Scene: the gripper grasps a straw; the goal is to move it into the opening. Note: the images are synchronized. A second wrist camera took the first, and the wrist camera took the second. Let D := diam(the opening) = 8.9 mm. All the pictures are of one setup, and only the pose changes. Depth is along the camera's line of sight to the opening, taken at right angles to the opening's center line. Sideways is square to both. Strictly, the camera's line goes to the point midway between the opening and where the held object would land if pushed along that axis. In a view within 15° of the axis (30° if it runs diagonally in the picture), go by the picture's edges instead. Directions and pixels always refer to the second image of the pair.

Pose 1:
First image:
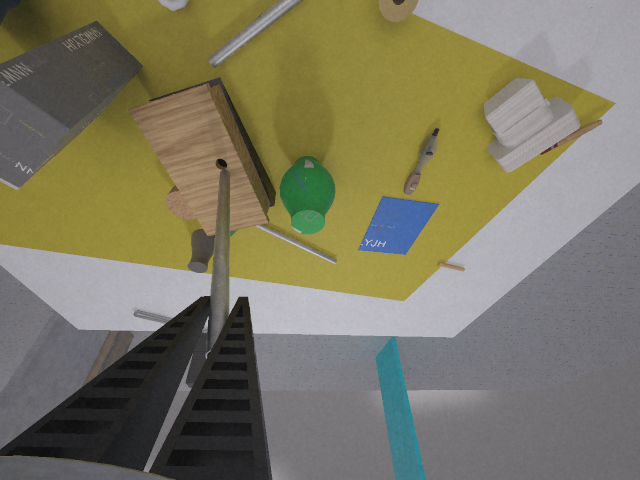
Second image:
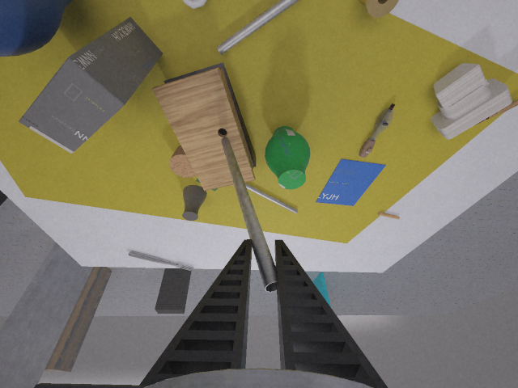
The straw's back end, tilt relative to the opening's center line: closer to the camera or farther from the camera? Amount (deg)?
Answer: 6.6 degrees closer

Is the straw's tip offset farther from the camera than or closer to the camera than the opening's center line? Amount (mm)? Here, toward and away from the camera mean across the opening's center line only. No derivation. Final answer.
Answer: 5.2 mm farther

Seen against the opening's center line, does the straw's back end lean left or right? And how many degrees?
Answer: 13.9 degrees right

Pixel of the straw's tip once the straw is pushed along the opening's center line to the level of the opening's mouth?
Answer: [225, 139]

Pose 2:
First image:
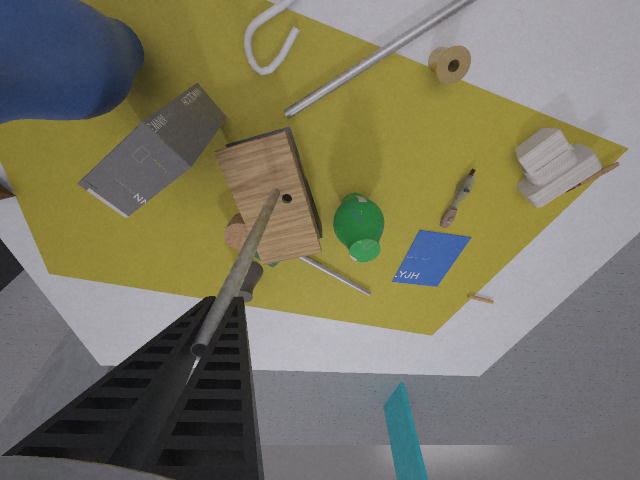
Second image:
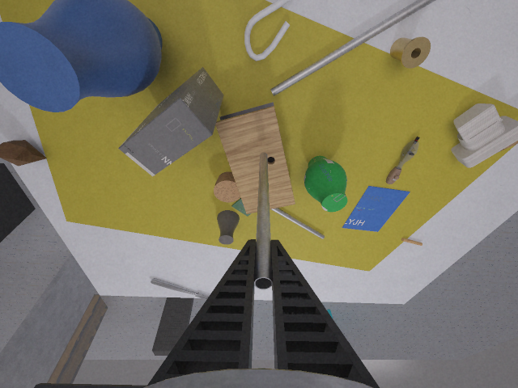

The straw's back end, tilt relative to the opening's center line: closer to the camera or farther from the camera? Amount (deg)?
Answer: 0.0 degrees

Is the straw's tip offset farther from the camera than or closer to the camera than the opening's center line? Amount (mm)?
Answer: 8.8 mm closer

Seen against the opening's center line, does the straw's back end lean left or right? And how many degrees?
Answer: 0.0 degrees

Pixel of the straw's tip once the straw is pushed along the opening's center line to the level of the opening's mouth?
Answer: [263, 153]

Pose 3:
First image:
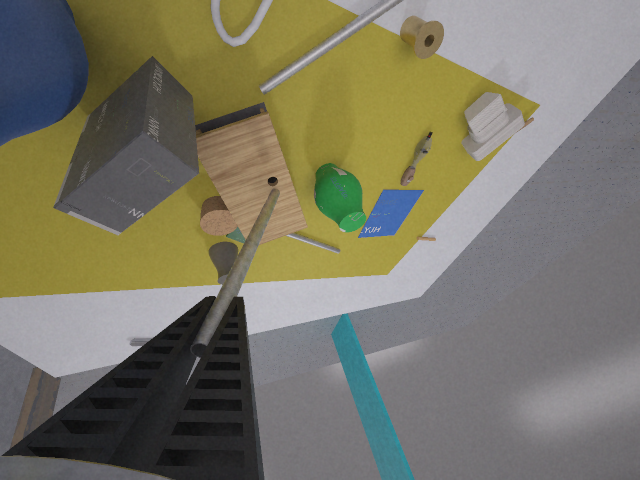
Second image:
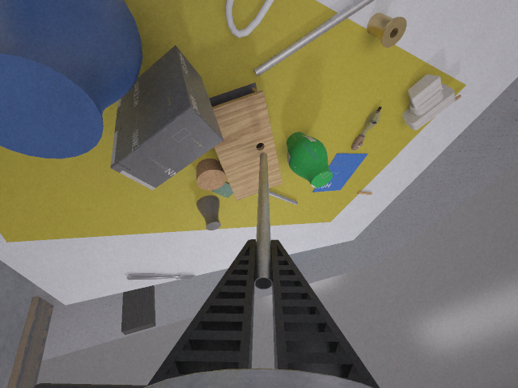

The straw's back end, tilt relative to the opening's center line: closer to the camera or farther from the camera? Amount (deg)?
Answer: 17.6 degrees closer

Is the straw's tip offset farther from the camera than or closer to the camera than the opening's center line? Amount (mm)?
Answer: 3.6 mm farther

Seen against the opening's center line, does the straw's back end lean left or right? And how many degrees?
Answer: 9.6 degrees left

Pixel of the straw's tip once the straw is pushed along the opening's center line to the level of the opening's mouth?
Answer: [260, 150]
